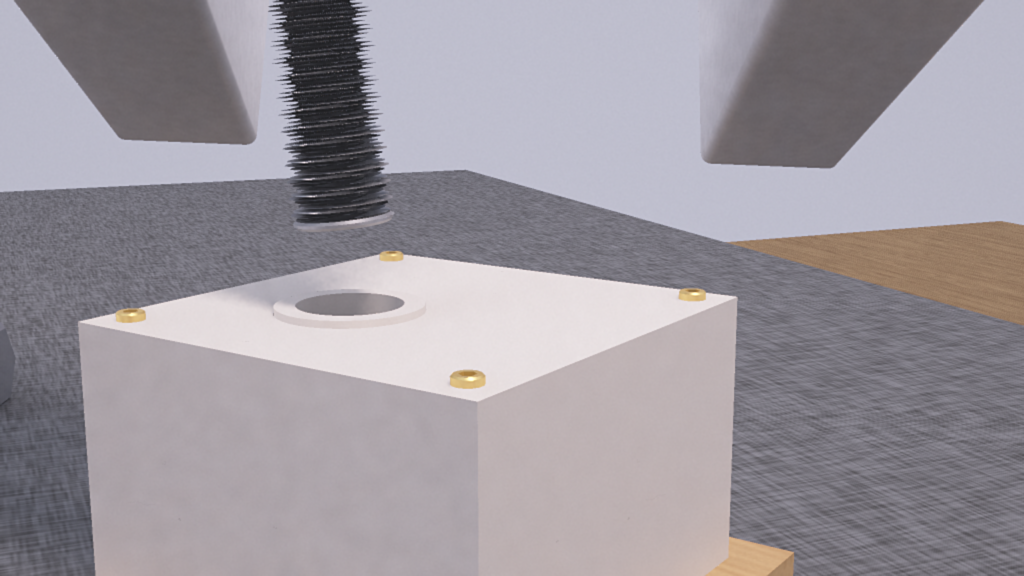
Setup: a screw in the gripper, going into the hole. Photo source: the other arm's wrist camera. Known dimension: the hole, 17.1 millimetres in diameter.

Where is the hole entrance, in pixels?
[350, 303]
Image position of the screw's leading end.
[344, 223]
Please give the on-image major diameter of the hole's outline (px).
109 px
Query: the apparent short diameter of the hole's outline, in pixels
23 px
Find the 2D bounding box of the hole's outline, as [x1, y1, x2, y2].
[295, 292, 404, 315]
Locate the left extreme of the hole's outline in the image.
[295, 305]
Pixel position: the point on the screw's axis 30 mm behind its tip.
[320, 26]
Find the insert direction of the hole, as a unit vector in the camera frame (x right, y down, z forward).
[0.00, 0.98, 0.20]
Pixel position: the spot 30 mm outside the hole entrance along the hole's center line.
[345, 111]
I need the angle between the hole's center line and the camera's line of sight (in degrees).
78°
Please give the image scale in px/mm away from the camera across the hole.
1.3
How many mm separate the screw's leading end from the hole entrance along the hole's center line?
12.8 mm
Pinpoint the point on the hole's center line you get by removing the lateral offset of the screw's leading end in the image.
[348, 222]
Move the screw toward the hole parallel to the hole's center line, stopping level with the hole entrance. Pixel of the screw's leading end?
[346, 305]
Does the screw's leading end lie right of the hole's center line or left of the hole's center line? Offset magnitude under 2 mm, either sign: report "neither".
neither
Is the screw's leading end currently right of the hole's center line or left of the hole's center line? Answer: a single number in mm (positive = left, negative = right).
0.6
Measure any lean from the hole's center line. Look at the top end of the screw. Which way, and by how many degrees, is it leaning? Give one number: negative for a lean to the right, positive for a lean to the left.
+5°
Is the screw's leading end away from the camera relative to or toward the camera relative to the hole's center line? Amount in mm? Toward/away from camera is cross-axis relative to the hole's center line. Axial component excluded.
Toward, 0.8 mm
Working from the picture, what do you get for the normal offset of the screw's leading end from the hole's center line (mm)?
1.0 mm
